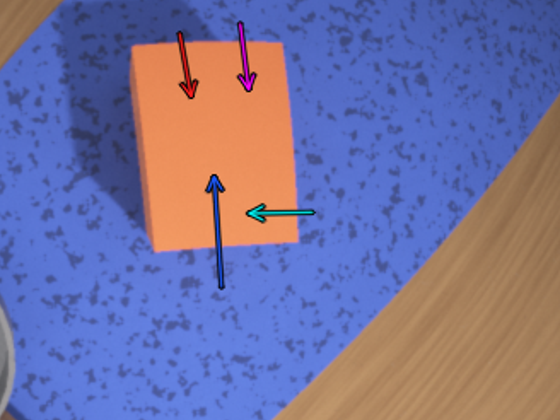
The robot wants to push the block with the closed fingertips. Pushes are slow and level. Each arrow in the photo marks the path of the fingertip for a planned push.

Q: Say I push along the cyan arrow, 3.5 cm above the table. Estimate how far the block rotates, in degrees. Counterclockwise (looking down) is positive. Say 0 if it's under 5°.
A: -20
